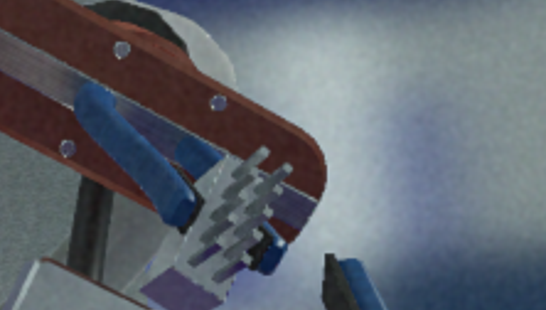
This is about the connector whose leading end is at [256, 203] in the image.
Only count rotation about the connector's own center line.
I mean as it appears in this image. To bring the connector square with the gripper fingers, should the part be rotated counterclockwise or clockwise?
counterclockwise

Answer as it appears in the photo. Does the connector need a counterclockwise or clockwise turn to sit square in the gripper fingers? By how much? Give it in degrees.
counterclockwise, 8.0°

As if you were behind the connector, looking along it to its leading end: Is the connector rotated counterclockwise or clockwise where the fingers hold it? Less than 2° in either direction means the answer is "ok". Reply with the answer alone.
counterclockwise
